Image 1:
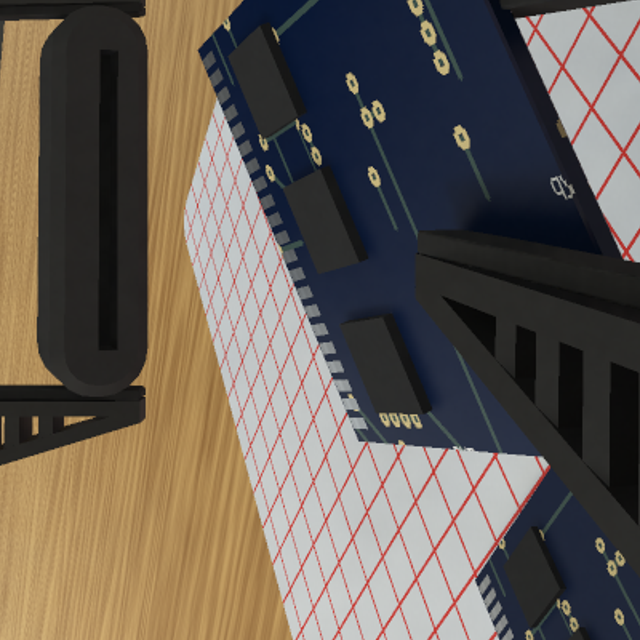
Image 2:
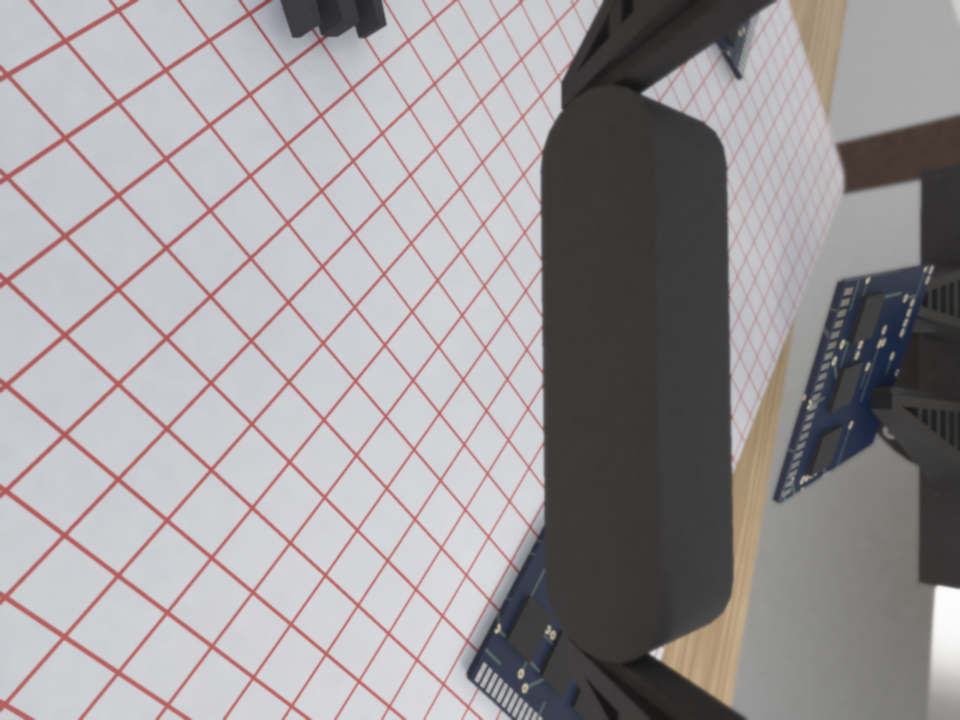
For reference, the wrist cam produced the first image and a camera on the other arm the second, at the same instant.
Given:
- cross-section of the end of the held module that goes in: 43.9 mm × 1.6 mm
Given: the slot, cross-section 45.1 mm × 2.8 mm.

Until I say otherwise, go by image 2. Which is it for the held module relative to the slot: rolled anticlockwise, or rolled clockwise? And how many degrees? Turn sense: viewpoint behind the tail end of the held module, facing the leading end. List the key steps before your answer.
Across its leading end, its midline runs from (775, 501) to (841, 282)
Matched to the slot, that would run from (816, 513) to (796, 279)
So it's rolled about 20° anticlockwise
Final answer: Anticlockwise, 20°
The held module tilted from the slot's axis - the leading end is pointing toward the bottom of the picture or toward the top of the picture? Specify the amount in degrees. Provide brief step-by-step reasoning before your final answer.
Leading end at (806, 397)
50 mm back along its center line: (896, 358)
If it were straight, that would be at (899, 391)
The difference has a component of 32.7 px toward the top of the picture
At about 4.37 px/mm, that's 32.7 / 4.37 = 7.5 mm
Its tail end leans asin(7.5 / 50) = 9° that way, so its leading end points toward the bottom of the picture
Final answer: Down, 9°
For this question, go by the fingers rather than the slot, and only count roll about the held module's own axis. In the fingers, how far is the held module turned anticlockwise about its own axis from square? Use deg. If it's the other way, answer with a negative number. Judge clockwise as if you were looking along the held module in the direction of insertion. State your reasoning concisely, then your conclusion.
Across its leading end, its midline runs from (775, 501) to (841, 282)
Square in the fingers, that would run from (816, 513) to (797, 279)
So it's rolled about 20° anticlockwise
Final answer: 20
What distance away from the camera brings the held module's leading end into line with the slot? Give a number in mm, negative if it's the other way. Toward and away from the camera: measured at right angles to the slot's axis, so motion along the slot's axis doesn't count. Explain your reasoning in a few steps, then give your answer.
Leading end at (806, 397), slot at (672, 371)
Gap along the axis ≈ 56.3 mm
Pushed straight in, it lands at (619, 411)
Its miss has a component of 55.1 px further from the camera
Scale that way ≈ 6.82 px/mm
Offset = 55.1 / 6.82 = 8.1 mm
Final answer: -8.1
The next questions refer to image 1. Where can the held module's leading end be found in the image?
(282, 238)
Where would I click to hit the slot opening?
(108, 198)
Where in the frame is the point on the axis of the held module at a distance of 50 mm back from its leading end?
(540, 136)
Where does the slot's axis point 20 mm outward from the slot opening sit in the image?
(136, 196)
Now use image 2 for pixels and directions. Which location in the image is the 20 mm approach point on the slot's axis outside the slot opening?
(752, 370)
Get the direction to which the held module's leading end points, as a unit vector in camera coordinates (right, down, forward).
[-0.72, 0.14, -0.68]
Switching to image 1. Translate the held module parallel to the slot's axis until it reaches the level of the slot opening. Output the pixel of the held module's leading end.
(159, 231)
